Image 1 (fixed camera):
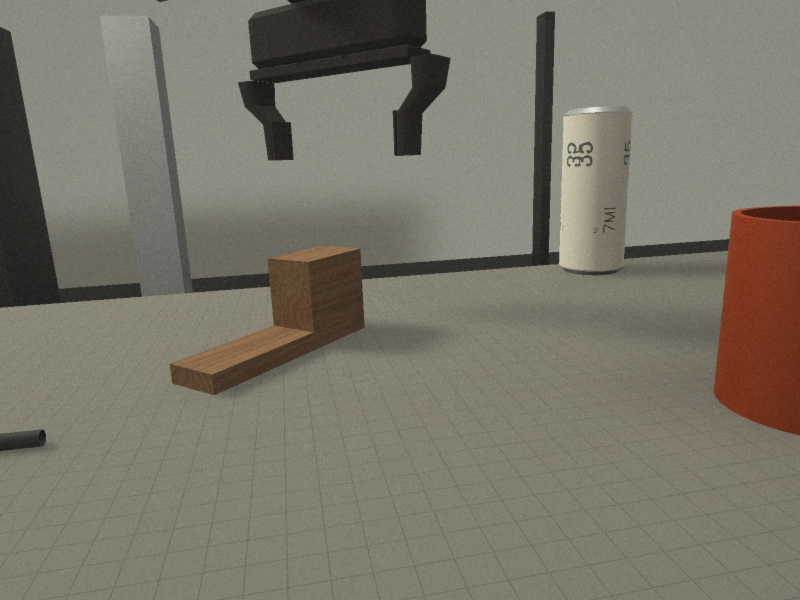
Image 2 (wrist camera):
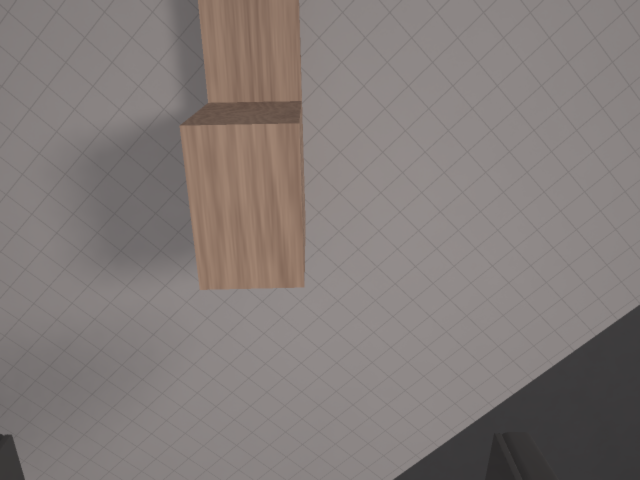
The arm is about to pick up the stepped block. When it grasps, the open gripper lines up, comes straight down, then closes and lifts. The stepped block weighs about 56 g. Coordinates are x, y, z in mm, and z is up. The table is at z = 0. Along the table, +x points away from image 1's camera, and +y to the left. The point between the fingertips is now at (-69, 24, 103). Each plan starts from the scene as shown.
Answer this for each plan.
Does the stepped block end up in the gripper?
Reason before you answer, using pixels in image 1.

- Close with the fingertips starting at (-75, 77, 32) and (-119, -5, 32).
Open fingertips: (261, 275) and (389, 286)
Their height above the table: 32 mm
Way in: clear.
The fingers overlap it by 17 mm from their tips.
Width at the pads: 30 mm
Once gripped, the pads press on it head-on.
Weight: about 56 g
Center of mass: (303, 307), 19 mm horizontally from the middle of where it's gripped
The pads can hold that.
Answer: Yes.

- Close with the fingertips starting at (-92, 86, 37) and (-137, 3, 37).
Open fingertips: (240, 274) and (372, 285)
Their height above the table: 37 mm
Way in: clear.
The fingers overlap it by 13 mm from their tips.
Width at the pads: 30 mm
Once gripped, the pads press on it head-on.
Weight: about 56 g
Center of mass: (303, 307), 1 mm horizontally from the middle of where it's gripped
The pads can hold that.
Answer: Yes.

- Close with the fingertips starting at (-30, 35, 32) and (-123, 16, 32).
Open fingertips: (335, 261) and (350, 289)
Their height above the table: 32 mm
Way in: clear.
The fingers overlap it by 18 mm from their tips.
They meet a corner or a slope.
That's too steep for friction to hold.
Answer: No.
